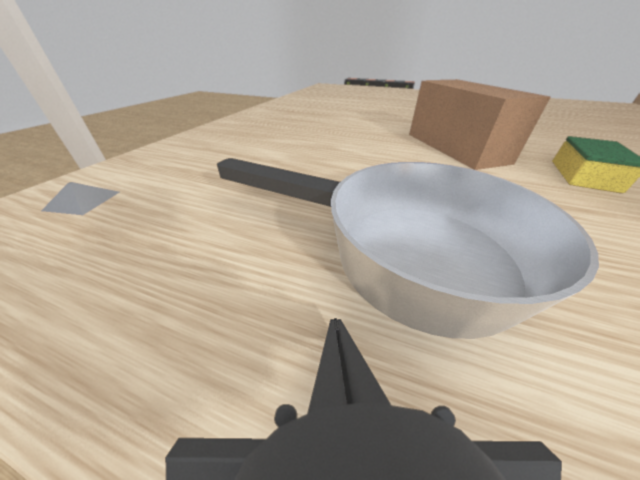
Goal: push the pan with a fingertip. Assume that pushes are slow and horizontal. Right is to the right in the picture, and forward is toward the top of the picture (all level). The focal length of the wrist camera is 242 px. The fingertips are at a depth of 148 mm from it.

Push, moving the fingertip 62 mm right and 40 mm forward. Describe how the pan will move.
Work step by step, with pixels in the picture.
The push goes from [335, 329] to [416, 280].
In the picture, it goes mostly right.
The center of mass is at [421, 239]. Projected to the push's height, it's at [418, 247].
The push's line passes below the center of mass.
Pushing right, below the center of mass, turns it counterclockwise.
Answer: It slides, and turns counterclockwise by about 10° (seen from above).

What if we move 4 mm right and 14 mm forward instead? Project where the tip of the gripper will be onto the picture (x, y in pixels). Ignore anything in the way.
[339, 310]
